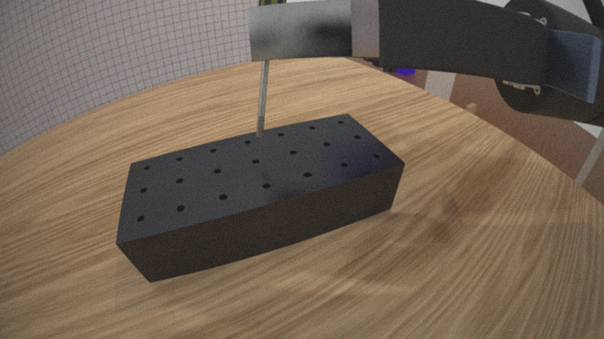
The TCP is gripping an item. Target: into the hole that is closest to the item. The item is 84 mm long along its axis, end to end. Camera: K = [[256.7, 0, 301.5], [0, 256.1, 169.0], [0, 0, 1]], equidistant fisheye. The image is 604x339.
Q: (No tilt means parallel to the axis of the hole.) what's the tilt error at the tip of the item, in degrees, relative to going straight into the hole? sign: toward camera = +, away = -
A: +12°
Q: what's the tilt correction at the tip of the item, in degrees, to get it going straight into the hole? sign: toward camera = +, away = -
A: -12°
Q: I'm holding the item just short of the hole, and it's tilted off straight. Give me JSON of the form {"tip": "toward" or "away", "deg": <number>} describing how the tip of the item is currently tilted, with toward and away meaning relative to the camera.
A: {"tip": "toward", "deg": 12}
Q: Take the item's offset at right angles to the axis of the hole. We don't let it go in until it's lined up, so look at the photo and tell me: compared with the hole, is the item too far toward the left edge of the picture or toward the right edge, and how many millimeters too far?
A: Toward the right edge, 3.2 mm
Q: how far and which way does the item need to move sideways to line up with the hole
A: 3.2 mm left
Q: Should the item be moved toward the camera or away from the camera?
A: toward the camera
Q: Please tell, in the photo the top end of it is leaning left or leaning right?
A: right
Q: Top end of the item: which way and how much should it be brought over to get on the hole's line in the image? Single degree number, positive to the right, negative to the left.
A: -10°
